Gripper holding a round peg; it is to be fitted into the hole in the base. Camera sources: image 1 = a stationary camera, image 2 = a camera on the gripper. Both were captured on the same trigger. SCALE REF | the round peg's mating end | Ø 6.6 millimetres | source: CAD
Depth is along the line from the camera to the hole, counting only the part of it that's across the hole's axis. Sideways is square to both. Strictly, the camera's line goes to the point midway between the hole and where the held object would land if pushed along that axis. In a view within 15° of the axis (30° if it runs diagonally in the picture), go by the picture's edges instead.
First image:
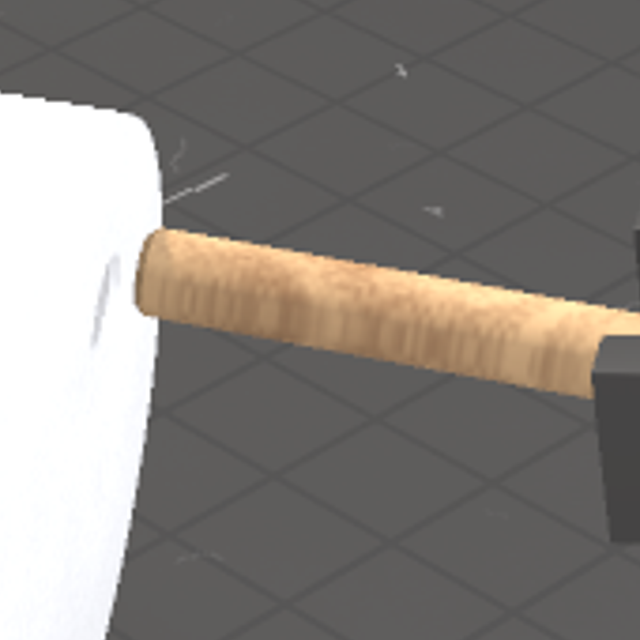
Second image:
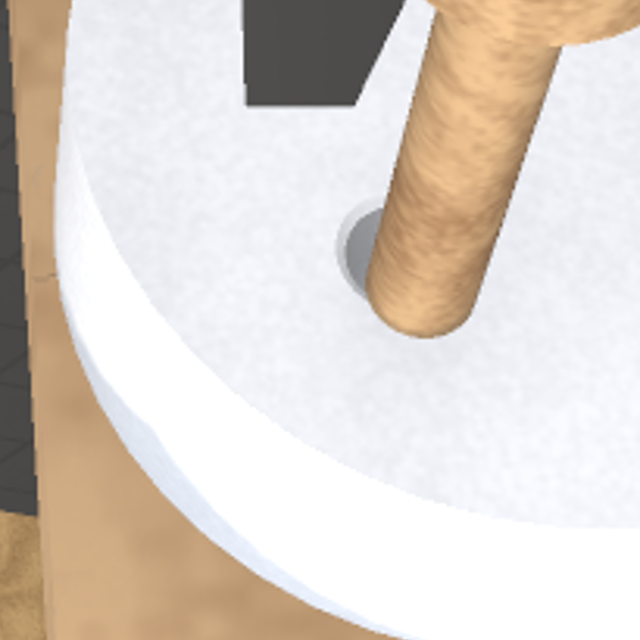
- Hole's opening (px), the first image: (106, 306)
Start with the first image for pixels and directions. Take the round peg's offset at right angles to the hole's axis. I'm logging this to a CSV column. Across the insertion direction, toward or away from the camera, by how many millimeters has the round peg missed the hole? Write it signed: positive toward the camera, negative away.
2.3
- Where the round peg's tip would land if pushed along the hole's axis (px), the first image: (109, 264)
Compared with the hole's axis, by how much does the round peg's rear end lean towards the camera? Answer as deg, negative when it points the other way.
-1.0
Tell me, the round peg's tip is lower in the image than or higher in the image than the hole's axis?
Higher
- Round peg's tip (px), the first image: (141, 269)
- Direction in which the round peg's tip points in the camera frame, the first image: [-0.94, -0.20, 0.27]
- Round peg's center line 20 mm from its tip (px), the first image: (412, 319)
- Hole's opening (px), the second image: (402, 251)
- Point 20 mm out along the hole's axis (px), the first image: (373, 353)
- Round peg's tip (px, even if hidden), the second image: (419, 292)
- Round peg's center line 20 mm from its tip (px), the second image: (467, 133)
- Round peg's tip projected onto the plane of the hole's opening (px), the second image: (413, 309)
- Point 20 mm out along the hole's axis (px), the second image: (451, 97)
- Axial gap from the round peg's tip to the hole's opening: 2.5 mm
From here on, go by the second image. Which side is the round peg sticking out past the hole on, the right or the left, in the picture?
right
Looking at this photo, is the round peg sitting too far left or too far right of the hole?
It's sitting too far right.
